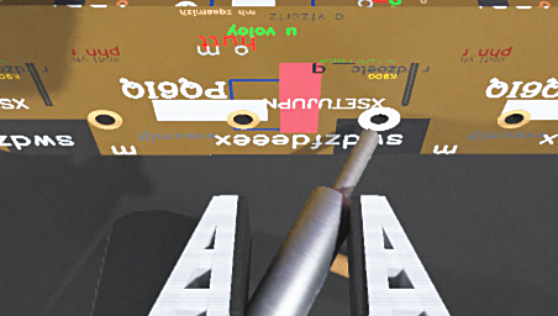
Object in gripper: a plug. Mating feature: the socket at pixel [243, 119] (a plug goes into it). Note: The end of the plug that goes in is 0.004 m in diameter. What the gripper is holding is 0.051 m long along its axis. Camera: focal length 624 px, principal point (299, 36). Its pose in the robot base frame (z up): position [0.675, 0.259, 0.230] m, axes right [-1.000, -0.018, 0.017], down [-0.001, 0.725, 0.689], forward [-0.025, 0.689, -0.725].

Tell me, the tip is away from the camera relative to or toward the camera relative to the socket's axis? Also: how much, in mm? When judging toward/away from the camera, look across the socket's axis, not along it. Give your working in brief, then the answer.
Tip at (372, 133), socket at (243, 119)
Gap along the axis ≈ 5.1 mm
Pushed straight in, it lands at (370, 112)
Its miss has a component of 3.1 px toward the camera
Scale that way ≈ 2.61 px/mm
Offset = 3.1 / 2.61 = 1.2 mm
So: Toward, 1.2 mm
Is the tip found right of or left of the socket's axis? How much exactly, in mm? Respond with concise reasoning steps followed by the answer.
Tip at (372, 133), socket at (243, 119)
Gap along the axis ≈ 5.1 mm
Pushed straight in, it lands at (370, 112)
Its miss has a component of 127.2 px right
Scale that way ≈ 4.6 px/mm
Offset = 127.2 / 4.6 = 27.7 mm
So: Right, 27.7 mm
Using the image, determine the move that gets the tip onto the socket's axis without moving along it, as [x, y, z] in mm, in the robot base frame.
[27.6, 2.4, -0.2]
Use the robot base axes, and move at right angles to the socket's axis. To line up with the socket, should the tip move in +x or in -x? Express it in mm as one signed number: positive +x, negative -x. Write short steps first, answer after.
Move right ≈ -27.7 mm, along [-1.00, -0.04, 0.00]
Move away from the camera ≈ 1.2 mm, along [-0.04, 1.00, -0.08]
x: -27.7 × -1.0 + 1.2 × -0.04 = 27.7 mm
So: +27.7
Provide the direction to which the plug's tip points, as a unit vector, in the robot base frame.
[-0.49, -0.09, -0.87]
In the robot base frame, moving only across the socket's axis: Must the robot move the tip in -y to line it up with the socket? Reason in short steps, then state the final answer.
Move right ≈ -27.7 mm, along [-1.00, -0.04, 0.00]
Move away from the camera ≈ 1.2 mm, along [-0.04, 1.00, -0.08]
y: -27.7 × -0.04 + 1.2 × 1.0 = 2.3 mm
So: No
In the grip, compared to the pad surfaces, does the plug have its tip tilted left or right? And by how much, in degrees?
Right, 28°
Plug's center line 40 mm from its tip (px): (279, 305)
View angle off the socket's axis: 56°
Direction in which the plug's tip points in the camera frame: [0.47, -0.66, 0.58]
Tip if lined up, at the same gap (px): (242, 139)
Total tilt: 29°
